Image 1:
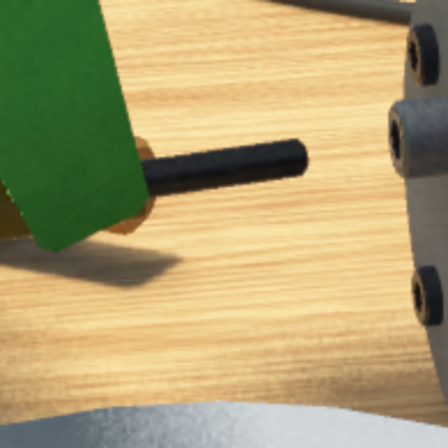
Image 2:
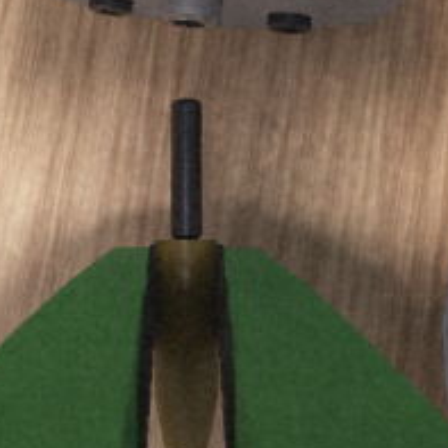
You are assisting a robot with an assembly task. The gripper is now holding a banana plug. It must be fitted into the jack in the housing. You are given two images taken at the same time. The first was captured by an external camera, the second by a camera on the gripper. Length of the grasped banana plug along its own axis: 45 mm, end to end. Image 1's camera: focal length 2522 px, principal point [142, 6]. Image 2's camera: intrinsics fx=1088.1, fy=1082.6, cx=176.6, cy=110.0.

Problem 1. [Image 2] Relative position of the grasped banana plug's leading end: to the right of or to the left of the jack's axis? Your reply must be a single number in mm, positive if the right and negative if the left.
1
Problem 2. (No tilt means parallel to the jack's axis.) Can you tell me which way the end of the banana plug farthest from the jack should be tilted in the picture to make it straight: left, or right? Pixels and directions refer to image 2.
Left
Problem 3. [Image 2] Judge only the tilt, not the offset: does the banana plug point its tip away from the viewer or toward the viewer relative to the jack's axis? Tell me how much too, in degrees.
1° toward
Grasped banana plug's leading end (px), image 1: [304, 156]
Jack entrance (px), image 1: [396, 140]
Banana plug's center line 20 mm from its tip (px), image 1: [116, 183]
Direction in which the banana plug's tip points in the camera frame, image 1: [0.97, -0.12, 0.23]
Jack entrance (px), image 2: [188, 23]
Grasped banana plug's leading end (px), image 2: [186, 99]
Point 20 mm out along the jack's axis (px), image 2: [172, 176]
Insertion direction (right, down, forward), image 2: [0.10, -0.99, 0.12]
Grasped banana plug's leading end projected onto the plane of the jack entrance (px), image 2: [194, 24]
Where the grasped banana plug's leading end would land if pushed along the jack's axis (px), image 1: [398, 147]
